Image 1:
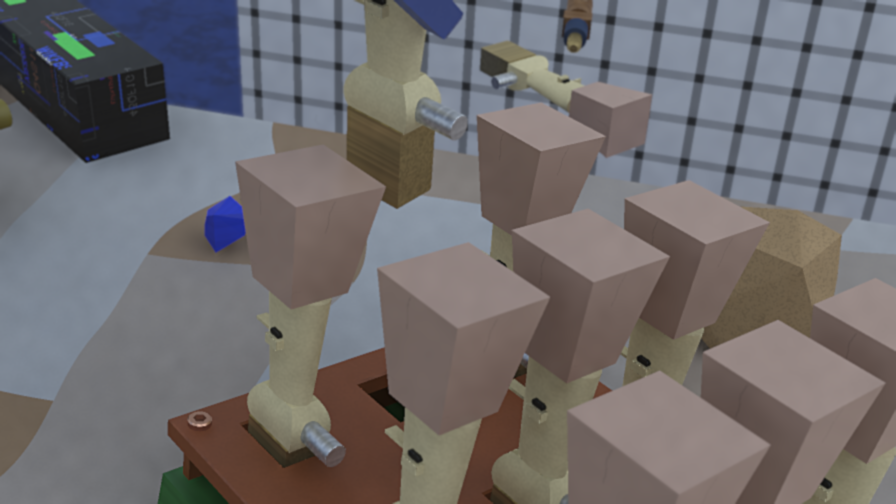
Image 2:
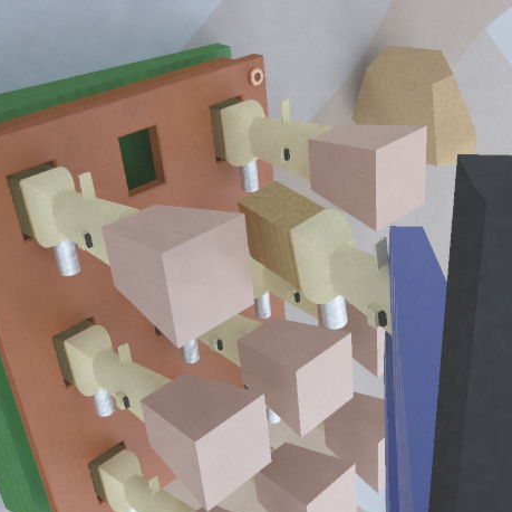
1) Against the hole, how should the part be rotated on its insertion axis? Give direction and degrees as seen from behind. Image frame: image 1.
Clockwise 10°

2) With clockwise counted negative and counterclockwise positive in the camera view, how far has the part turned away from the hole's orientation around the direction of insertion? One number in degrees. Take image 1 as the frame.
+10°

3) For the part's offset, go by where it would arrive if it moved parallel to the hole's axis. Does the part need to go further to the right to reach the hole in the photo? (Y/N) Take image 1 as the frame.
Y

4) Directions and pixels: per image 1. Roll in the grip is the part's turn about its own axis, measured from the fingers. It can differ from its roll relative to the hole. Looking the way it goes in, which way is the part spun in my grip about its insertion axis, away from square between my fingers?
Counterclockwise

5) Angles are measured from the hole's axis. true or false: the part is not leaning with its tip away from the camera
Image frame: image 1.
false

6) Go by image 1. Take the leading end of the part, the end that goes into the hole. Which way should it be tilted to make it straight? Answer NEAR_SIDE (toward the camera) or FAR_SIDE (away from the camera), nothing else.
NEAR_SIDE

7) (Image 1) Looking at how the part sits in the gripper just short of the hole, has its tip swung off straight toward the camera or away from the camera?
Its tip has swung 8° away from the camera.

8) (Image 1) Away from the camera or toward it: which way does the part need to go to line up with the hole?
away

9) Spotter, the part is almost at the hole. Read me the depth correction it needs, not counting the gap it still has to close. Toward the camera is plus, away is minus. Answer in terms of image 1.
-4.7 mm

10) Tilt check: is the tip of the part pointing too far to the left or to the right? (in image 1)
right
